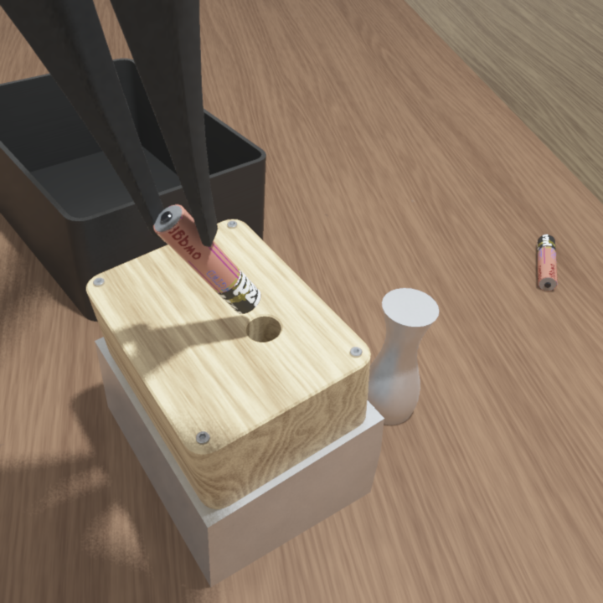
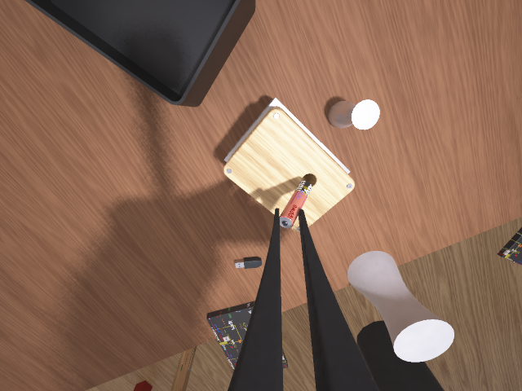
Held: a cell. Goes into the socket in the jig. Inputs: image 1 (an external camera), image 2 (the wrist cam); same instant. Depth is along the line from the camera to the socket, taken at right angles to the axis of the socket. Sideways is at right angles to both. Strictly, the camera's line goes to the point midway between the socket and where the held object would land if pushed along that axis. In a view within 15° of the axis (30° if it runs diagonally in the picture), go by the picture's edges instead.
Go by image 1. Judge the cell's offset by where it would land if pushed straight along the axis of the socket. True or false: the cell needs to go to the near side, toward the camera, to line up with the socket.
True
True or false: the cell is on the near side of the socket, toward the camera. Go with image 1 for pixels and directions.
False
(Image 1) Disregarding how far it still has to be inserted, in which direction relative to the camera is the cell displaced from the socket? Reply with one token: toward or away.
away
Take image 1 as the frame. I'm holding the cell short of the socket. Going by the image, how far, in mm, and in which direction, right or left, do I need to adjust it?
4.2 mm, right
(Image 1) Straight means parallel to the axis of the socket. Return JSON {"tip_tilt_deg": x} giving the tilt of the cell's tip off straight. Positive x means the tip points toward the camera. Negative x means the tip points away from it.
{"tip_tilt_deg": -4}
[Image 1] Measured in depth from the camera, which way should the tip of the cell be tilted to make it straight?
Toward the camera
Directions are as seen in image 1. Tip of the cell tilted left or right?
Right
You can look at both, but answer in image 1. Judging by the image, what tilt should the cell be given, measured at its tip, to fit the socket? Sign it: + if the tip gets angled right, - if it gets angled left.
-26°
